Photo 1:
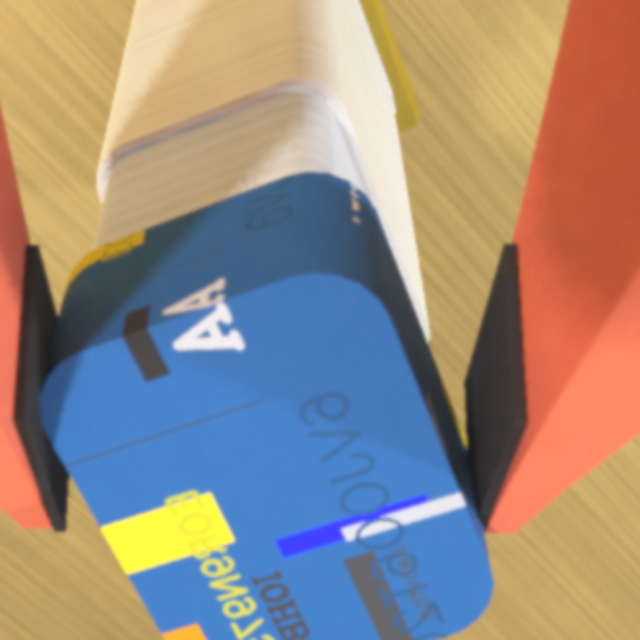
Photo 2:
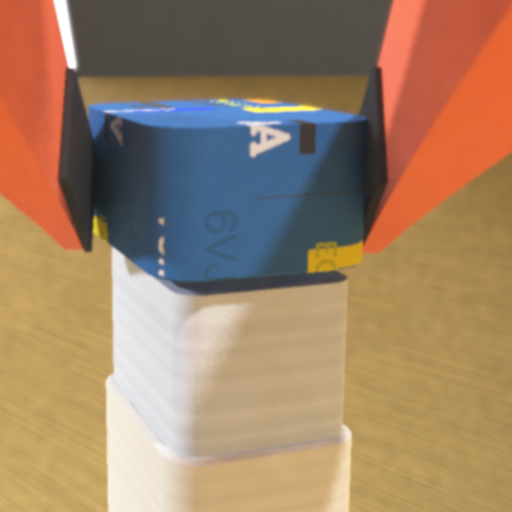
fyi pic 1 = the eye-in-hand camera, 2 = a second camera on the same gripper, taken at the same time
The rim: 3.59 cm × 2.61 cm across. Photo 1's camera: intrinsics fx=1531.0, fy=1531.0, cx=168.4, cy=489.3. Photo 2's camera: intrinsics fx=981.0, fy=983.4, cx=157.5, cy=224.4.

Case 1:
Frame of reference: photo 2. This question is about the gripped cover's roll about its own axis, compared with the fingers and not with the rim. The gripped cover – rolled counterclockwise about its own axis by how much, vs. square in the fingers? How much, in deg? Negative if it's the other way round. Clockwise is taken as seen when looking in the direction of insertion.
21.9
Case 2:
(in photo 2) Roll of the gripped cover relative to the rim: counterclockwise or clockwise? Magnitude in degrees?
0.0°
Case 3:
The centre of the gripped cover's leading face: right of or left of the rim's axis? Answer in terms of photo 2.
left
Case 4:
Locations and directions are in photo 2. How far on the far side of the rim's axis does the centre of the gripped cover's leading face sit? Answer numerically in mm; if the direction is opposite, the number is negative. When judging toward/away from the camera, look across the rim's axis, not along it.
0
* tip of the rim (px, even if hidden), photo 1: (266, 370)
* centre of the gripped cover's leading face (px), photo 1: (273, 385)
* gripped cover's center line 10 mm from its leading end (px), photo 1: (273, 441)
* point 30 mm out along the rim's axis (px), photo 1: (264, 554)
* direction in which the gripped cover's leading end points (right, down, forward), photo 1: [0.06, -0.59, 0.81]
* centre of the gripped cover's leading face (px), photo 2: (216, 243)
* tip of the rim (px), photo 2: (221, 259)
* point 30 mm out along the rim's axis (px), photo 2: (223, 57)
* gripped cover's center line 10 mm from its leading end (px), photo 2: (217, 177)
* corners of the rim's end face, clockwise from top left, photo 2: (106, 240), (253, 229), (358, 281), (180, 298)
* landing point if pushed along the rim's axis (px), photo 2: (216, 258)
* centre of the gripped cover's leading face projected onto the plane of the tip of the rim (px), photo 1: (273, 372)
